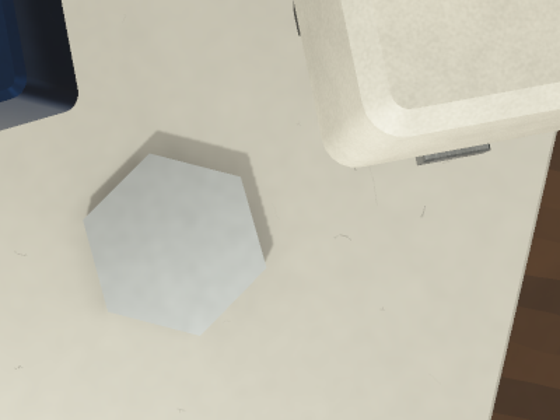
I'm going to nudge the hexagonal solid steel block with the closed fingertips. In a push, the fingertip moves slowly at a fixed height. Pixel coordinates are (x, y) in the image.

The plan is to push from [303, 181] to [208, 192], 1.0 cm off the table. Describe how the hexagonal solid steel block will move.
It slides, and turns counterclockwise by about 15° (seen from above).
